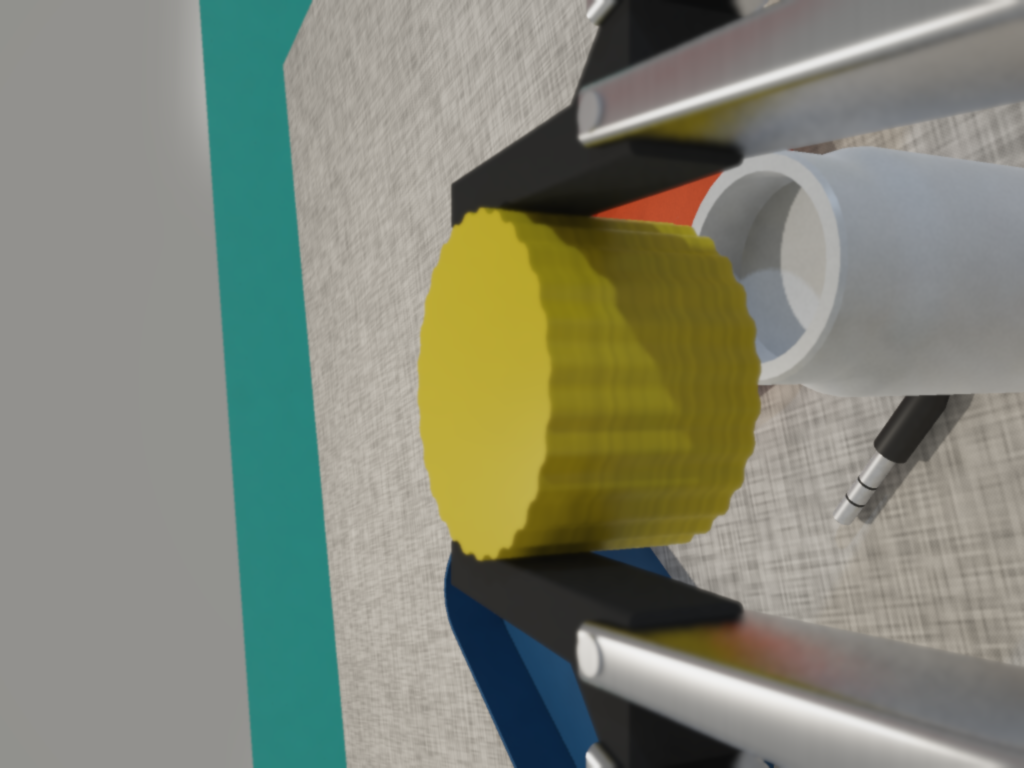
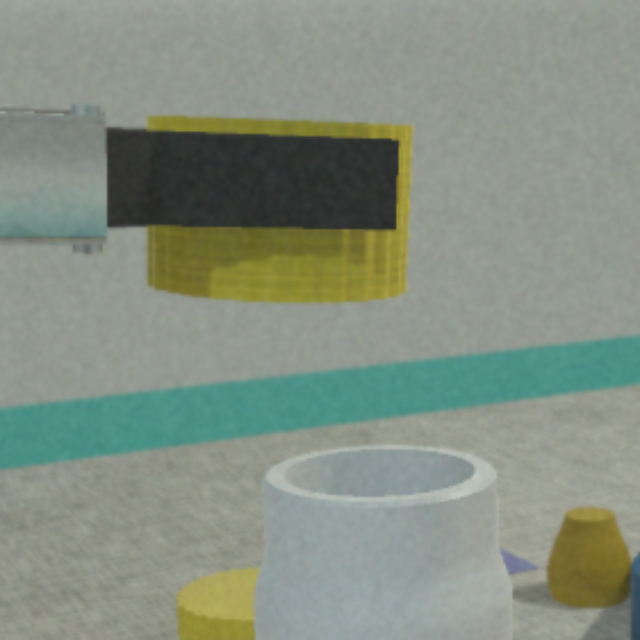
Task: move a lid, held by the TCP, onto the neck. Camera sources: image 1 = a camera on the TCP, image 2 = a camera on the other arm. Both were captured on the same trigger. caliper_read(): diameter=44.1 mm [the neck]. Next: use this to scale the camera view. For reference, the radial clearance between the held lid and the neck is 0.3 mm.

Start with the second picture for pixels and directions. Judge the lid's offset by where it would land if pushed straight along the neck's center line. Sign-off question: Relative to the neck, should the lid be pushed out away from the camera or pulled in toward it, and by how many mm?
In toward the camera, 18.6 mm

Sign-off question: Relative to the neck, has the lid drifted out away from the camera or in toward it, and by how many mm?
Out away from the camera, 18.6 mm

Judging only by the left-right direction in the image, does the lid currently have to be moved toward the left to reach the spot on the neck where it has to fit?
No

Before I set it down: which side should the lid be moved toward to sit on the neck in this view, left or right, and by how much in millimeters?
Right, 18.1 millimeters

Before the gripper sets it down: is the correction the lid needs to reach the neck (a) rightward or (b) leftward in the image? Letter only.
a

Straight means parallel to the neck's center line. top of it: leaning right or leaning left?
right

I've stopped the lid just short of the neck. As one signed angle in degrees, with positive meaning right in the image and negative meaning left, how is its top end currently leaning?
4°
